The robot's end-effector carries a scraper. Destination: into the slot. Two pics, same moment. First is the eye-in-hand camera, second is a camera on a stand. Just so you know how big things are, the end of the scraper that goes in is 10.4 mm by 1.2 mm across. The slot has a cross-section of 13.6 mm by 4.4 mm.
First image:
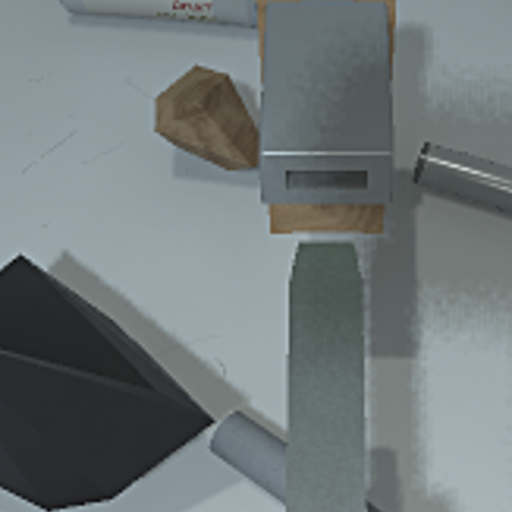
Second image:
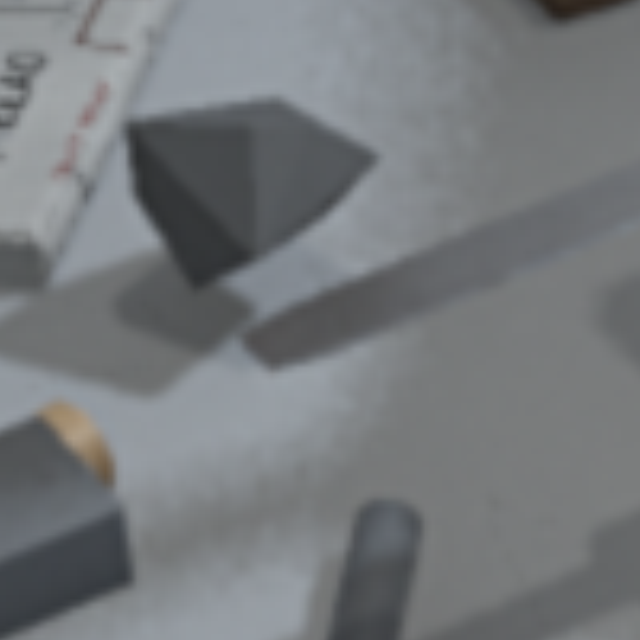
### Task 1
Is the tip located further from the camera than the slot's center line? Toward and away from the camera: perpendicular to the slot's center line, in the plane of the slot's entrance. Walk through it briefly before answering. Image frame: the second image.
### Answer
The second image: tip at [253, 354], slot at [88, 497]
The first image: tip at [325, 242], slot at [326, 179]
Let g be the gap along the axis, d the offset away from the second image's camera, and s the offset downward in the second image
s ≈ -8.2 mm
In the second image it looks 25.6 mm out along the axis: 0.95 g - 0.31 d = 25.6
In the first image it looks -0.1 mm across the axis (right is positive): 0.76 d - 0.65 s = -0.1
Solving: g = 24.6 mm, d = -7.1 mm
So: no

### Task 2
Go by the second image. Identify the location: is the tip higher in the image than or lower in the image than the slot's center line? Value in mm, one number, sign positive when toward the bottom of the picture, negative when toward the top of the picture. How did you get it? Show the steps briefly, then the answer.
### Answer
Tip at [253, 354], slot at [88, 497]
Gap along the axis ≈ 24.5 mm
Pushed straight in, it lands at [78, 427]
Its miss has a component of 68.3 px toward the top of the picture
Scale that way ≈ 8.36 px/mm
Offset = 68.3 / 8.36 = 8.2 mm
So: -8.2
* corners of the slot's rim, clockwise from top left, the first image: [285, 171], [368, 171], [367, 189], [285, 189]
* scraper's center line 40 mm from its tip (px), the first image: [326, 467]
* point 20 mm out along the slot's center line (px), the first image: [326, 266]
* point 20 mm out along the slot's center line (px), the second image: [229, 437]
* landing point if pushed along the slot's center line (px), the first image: [325, 134]
